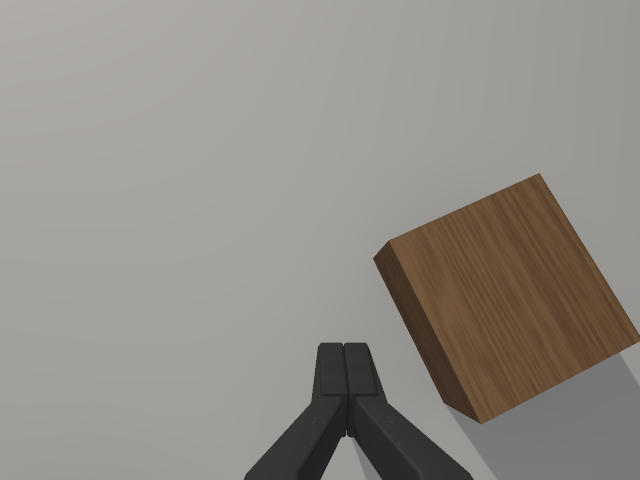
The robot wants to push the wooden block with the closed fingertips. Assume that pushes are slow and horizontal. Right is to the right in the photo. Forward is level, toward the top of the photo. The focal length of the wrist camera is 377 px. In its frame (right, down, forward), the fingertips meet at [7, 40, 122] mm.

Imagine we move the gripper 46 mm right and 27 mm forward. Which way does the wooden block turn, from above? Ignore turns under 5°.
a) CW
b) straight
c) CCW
a

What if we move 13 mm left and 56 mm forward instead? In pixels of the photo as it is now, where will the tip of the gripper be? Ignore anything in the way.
[304, 199]

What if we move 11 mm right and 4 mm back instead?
[376, 376]

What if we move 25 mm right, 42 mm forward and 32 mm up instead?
[442, 209]

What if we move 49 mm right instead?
[491, 362]
